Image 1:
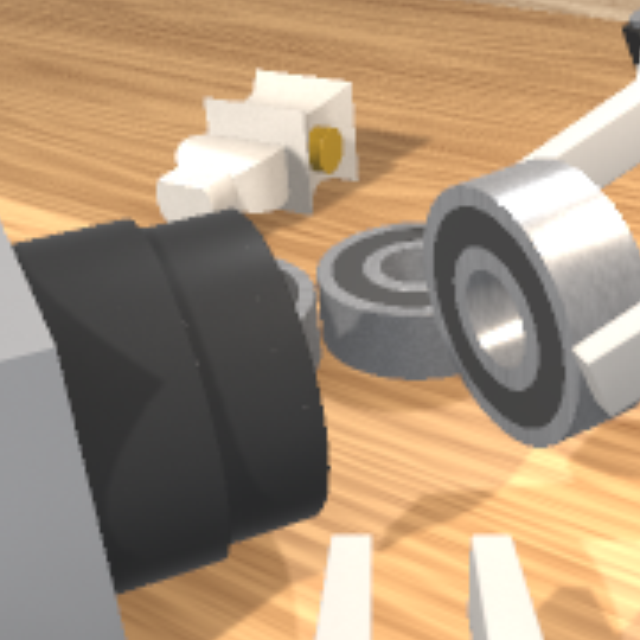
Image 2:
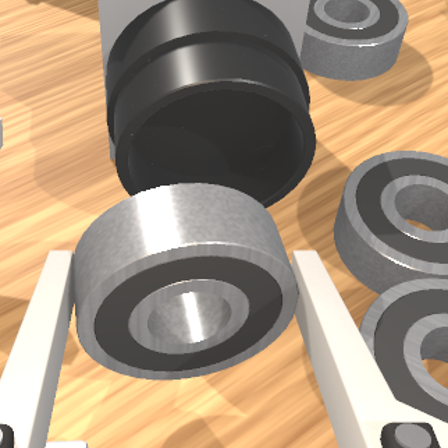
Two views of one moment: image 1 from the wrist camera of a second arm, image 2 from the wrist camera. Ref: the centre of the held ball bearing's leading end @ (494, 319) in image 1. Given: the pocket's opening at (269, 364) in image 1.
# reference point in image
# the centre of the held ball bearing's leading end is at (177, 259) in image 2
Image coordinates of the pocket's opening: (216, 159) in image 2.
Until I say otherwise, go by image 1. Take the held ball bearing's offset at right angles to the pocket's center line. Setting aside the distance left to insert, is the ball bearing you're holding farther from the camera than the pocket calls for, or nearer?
Nearer

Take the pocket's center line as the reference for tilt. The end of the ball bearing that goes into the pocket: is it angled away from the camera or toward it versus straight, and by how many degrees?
Toward the camera, 2°

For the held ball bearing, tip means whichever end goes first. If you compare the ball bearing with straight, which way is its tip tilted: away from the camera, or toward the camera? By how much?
Toward the camera, 2 degrees

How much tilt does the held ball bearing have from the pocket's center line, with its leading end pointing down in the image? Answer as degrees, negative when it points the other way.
5
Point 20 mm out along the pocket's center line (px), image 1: (380, 333)
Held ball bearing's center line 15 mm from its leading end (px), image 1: (569, 289)
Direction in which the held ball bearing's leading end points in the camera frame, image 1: [-0.87, 0.35, -0.35]
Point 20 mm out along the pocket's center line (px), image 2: (226, 219)
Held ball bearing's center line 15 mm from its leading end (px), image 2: (189, 316)
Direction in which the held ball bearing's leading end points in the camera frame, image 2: [-0.15, -0.66, 0.73]
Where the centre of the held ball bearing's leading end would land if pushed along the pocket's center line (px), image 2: (165, 147)
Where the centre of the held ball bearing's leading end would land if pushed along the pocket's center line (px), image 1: (295, 375)
